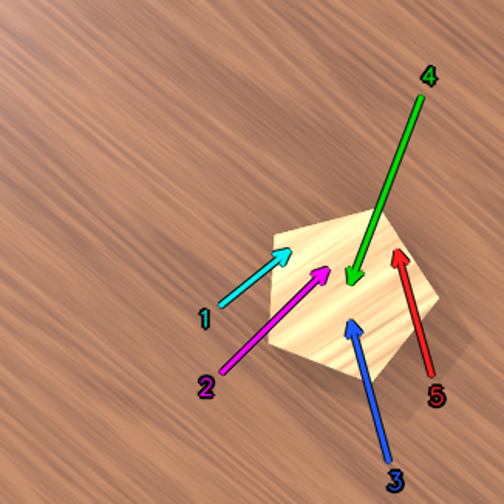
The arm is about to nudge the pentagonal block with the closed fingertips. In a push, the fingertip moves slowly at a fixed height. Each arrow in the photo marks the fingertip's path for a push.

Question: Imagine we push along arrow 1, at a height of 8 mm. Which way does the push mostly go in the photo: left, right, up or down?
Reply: right

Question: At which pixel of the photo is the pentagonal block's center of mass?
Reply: [344, 294]

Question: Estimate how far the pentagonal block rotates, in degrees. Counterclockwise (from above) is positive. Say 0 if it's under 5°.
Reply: -24
